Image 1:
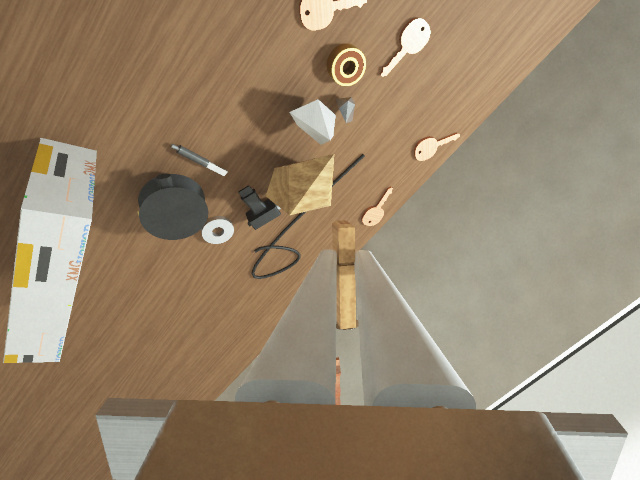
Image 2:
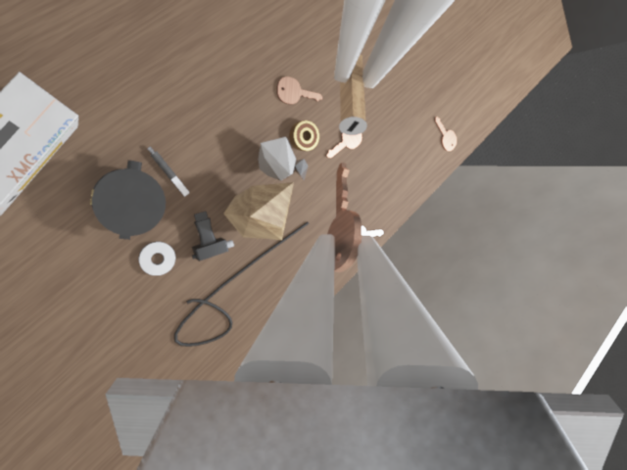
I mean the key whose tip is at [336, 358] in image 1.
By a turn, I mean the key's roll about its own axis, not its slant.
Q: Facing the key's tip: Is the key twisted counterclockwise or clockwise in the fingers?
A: counterclockwise
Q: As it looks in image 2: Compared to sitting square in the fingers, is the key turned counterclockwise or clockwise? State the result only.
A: clockwise
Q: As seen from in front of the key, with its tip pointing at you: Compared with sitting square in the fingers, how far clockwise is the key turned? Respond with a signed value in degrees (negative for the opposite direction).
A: -28
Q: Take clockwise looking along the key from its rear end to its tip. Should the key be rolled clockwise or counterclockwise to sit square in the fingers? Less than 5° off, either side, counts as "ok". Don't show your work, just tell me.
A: counterclockwise
